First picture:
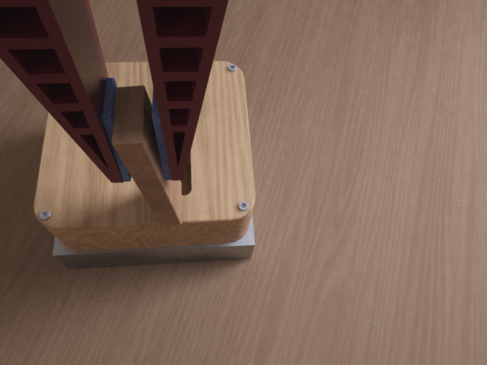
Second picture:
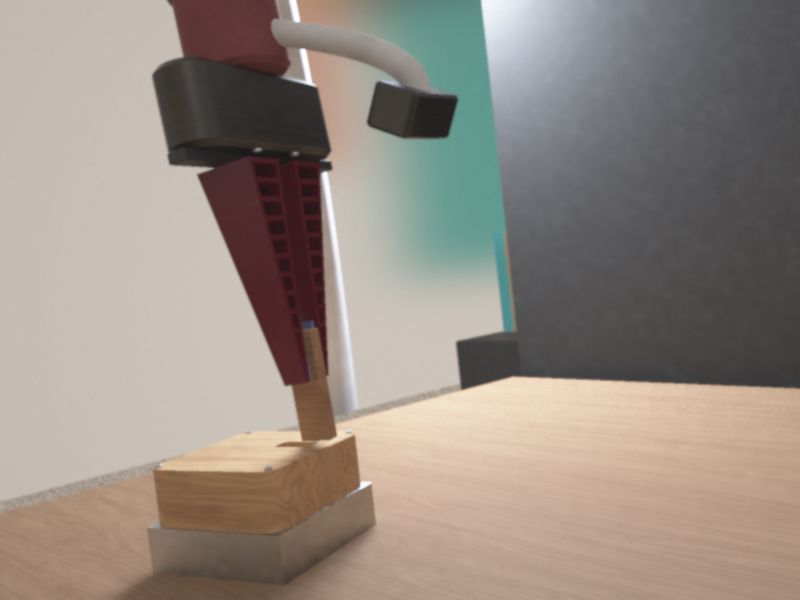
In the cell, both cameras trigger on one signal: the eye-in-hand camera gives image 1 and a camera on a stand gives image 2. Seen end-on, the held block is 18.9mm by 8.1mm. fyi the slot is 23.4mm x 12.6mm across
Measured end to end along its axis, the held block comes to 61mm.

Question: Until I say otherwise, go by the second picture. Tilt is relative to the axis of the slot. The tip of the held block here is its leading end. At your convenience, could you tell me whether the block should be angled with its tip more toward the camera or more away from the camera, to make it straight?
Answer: Toward
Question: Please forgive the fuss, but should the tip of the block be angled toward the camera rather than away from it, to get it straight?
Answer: Yes
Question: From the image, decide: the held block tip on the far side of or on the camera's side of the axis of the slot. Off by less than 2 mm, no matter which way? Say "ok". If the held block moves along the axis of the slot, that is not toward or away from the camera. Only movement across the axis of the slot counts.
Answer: Camera's side
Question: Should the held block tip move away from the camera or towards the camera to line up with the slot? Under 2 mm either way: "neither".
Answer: Away
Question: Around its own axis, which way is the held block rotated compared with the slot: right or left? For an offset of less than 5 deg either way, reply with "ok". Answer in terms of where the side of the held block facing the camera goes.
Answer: ok
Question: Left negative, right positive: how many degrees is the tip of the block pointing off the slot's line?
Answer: 4°
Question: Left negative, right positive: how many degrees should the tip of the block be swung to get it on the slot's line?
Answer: -4°
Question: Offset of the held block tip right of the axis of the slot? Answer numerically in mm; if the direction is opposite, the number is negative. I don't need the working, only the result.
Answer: 12.9
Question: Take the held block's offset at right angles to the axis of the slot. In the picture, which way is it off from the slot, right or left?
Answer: right
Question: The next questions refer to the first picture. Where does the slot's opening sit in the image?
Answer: [176, 170]
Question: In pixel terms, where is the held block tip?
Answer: [171, 203]
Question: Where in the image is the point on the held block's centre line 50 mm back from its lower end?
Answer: [139, 135]
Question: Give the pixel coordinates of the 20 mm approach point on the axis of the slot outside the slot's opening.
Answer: [171, 146]
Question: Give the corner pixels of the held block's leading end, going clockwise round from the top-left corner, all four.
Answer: [161, 183], [181, 181], [181, 225], [161, 227]
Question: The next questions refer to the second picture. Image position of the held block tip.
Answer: [319, 438]
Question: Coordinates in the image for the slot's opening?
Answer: [296, 444]
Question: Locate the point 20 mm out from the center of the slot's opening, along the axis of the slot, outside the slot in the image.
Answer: [292, 408]
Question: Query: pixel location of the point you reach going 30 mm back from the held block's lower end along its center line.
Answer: [309, 385]
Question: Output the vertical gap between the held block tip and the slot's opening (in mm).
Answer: 3.7 mm
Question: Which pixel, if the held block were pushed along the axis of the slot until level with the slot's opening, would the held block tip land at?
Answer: [320, 445]
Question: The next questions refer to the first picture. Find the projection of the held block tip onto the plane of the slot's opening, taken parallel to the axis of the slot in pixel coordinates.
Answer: [172, 207]
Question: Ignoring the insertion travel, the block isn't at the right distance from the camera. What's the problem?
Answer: It's too close to the camera.
